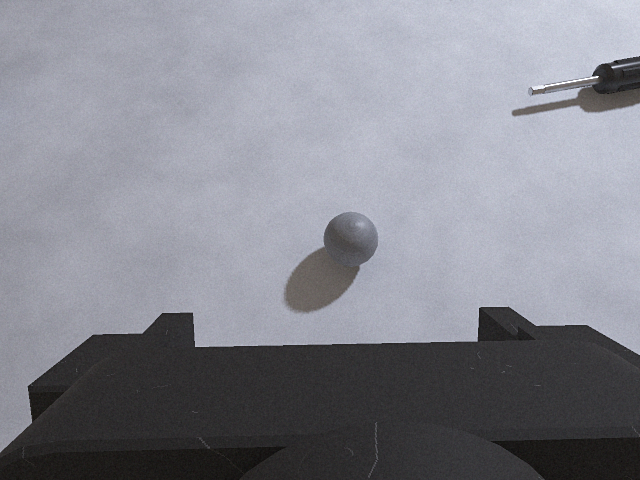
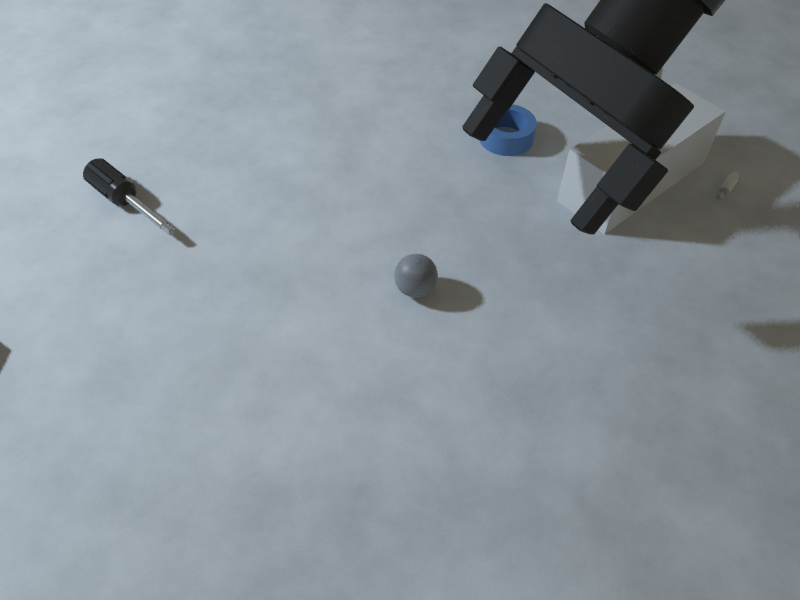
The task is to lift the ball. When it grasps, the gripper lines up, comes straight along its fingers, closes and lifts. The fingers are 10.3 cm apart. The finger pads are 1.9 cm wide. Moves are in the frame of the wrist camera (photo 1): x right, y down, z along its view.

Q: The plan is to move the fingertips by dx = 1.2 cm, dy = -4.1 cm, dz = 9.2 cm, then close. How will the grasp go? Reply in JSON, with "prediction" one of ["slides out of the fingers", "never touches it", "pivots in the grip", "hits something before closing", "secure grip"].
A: {"prediction": "secure grip"}

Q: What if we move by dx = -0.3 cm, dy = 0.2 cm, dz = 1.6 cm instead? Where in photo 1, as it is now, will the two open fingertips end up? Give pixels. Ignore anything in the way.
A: (199, 331) and (454, 326)

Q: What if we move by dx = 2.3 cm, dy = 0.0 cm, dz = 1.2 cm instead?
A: (263, 329) and (524, 324)

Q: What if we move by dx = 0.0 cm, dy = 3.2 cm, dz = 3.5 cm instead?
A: (217, 389) and (448, 384)

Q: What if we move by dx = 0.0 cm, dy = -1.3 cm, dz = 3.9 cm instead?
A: (220, 288) and (446, 284)

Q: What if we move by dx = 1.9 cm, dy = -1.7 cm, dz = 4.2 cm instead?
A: (262, 279) and (485, 275)

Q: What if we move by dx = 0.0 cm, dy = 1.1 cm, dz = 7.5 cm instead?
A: (235, 326) and (427, 322)

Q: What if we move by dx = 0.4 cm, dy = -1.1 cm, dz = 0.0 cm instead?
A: (206, 304) and (486, 299)

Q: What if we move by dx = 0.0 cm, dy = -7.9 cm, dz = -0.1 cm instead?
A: (194, 116) and (477, 114)
